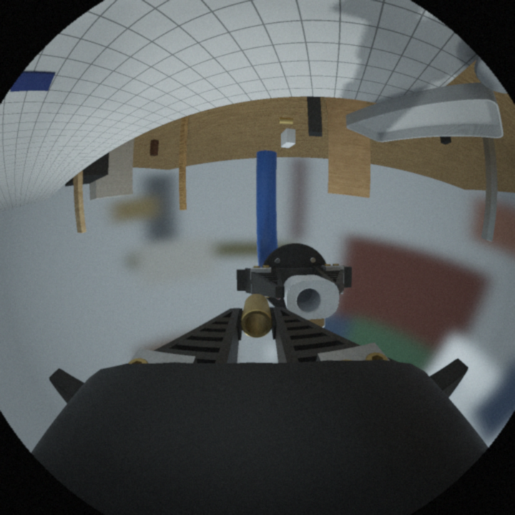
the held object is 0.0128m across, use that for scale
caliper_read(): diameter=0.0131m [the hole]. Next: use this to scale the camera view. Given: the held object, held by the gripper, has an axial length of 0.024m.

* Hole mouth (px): [308, 300]
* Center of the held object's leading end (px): [256, 305]
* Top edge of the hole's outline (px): [309, 288]
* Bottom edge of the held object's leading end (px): [256, 316]
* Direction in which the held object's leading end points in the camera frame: [-0.01, -0.07, 1.00]
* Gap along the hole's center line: 0.8 mm
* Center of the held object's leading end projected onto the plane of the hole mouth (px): [256, 305]
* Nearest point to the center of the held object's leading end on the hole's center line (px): [309, 300]
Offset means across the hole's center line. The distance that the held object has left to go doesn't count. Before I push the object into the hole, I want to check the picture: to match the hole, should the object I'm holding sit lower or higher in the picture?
higher
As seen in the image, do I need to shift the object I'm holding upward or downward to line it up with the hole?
upward
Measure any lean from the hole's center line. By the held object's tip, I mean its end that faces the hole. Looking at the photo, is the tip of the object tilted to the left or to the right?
To the left.
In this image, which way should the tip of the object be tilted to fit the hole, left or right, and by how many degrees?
Right, 5 degrees
